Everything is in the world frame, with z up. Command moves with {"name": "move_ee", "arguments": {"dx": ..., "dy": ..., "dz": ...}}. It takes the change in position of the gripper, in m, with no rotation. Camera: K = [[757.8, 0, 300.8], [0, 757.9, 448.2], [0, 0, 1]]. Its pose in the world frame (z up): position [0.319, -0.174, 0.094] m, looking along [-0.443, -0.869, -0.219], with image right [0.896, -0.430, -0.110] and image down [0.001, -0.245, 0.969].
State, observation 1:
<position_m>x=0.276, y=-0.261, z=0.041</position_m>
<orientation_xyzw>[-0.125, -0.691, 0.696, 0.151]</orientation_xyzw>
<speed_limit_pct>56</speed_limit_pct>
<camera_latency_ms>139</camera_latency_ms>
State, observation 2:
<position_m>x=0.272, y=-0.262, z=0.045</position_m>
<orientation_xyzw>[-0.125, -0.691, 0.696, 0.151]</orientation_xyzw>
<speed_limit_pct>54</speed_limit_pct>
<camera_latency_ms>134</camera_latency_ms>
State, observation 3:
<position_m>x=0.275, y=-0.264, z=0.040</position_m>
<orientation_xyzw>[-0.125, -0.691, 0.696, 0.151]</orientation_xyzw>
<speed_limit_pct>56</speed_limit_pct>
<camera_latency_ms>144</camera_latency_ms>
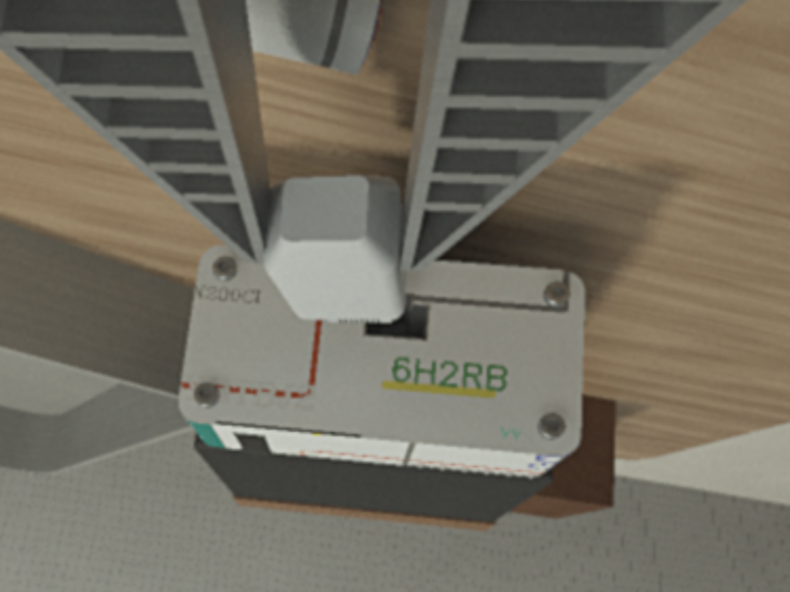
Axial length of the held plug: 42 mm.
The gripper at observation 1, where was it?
x=0.276, y=-0.261, z=0.041
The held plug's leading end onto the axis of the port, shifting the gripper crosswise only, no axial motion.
{"name": "move_ee", "arguments": {"dx": 0.007, "dy": -0.003, "dz": -0.001}}
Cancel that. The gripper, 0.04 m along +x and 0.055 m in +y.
{"name": "move_ee", "arguments": {"dx": 0.040, "dy": 0.055, "dz": 0.000}}
